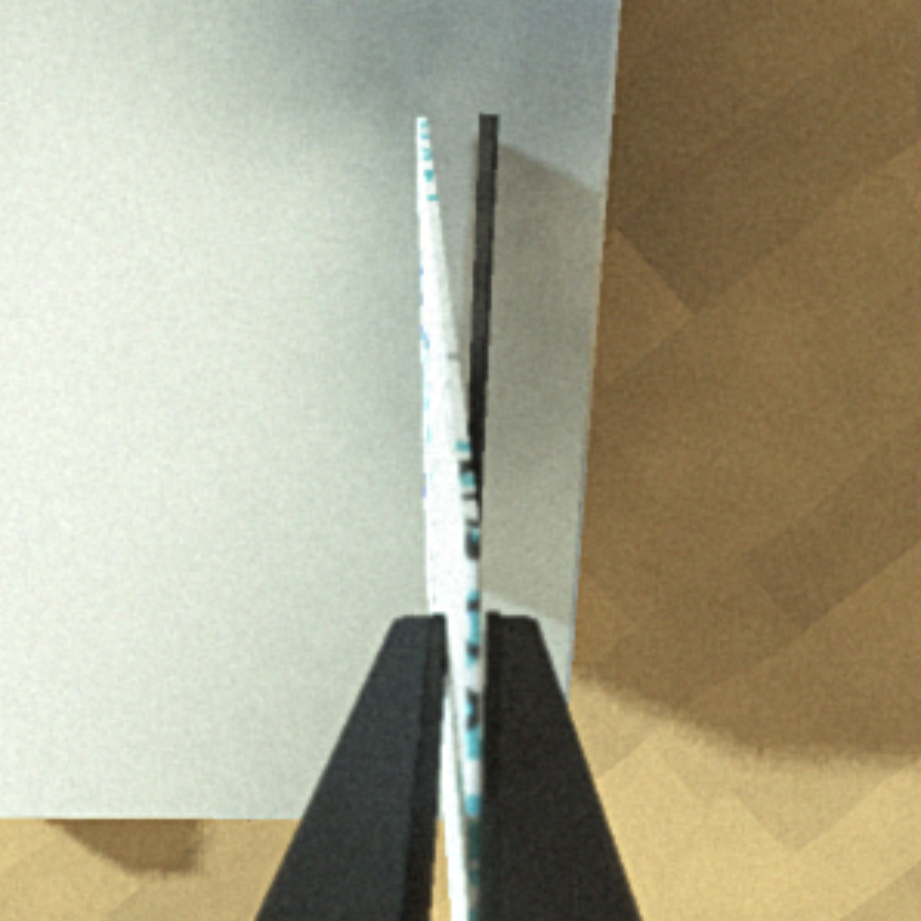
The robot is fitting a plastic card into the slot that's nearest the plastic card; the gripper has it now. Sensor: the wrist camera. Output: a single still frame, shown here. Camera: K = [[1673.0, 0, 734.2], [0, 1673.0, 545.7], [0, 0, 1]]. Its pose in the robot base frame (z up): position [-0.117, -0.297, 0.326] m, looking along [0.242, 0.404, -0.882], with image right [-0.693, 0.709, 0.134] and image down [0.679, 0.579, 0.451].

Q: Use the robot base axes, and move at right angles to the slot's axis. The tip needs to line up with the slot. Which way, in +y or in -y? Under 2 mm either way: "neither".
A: +y

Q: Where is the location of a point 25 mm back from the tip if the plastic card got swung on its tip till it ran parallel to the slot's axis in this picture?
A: [419, 452]

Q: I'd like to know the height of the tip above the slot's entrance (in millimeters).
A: 3.0 mm

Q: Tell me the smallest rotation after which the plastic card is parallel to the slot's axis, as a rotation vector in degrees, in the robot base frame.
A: [5, 0, 0]

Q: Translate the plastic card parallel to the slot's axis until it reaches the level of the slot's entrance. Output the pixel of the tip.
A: [427, 351]

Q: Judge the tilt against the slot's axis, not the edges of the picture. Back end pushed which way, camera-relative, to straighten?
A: Toward the camera.

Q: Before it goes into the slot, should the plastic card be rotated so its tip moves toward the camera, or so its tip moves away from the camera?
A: It should be rotated so its tip moves away from the camera.

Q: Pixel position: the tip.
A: [426, 360]

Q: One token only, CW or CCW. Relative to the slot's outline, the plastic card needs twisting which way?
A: CW

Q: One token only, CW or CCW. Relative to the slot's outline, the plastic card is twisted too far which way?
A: CCW

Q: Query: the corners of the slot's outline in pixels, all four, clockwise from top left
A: [479, 116], [499, 117], [479, 575], [461, 575]

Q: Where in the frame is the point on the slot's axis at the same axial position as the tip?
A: [479, 370]

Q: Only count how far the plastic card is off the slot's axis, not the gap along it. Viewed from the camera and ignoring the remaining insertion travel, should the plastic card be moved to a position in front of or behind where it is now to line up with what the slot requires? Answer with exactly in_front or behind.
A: behind

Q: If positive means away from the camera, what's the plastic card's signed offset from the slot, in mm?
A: -0.8 mm

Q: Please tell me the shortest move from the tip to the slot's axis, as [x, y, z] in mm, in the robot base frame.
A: [-2.9, 5.0, 0.0]

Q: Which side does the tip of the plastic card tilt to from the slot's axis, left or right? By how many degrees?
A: left, 4°

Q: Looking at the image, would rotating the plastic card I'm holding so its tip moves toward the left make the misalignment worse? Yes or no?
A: Yes

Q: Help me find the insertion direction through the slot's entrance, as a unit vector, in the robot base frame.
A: [0.00, 0.00, -1.00]

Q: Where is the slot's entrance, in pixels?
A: [479, 360]

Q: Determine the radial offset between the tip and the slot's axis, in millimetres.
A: 5.8 mm
